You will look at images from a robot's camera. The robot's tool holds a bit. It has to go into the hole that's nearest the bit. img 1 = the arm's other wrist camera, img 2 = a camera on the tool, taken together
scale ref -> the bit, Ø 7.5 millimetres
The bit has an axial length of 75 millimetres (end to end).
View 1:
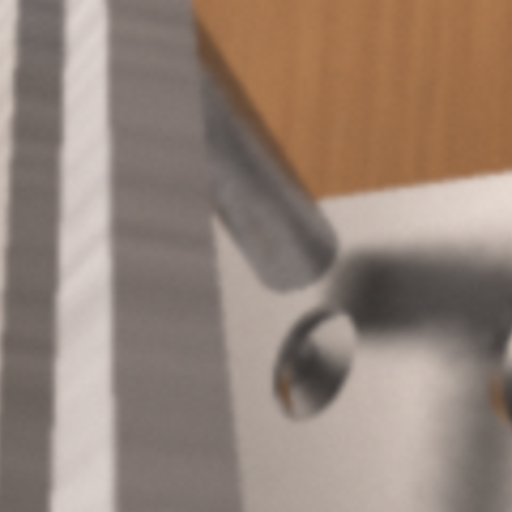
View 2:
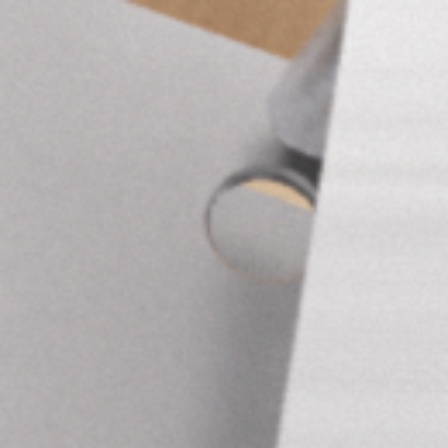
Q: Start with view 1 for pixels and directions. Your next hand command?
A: Swing the bit's tail end 20 degrees down in the image and 8 degrees away from the camera, pivoting on its leading end. Move the bit 6.2 mm down in the image and 2.5 mm toward the camera. Then slide it straight in.

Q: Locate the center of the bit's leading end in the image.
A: (301, 262)

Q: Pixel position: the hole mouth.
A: (313, 360)

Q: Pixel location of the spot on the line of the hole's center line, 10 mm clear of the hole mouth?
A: (219, 306)

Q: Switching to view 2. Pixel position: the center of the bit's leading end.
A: (303, 124)

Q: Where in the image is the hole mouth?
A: (268, 222)

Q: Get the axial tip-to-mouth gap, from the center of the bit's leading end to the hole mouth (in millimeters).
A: 3.5 mm

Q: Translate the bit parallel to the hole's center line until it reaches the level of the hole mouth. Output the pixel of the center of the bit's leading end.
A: (293, 149)

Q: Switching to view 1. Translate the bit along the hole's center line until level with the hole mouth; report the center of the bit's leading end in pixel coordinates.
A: (332, 281)

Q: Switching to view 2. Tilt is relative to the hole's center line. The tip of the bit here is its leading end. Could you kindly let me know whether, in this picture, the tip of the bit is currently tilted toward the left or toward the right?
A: The tip is tilted toward the left.

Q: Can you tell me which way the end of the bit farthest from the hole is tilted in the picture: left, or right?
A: Right
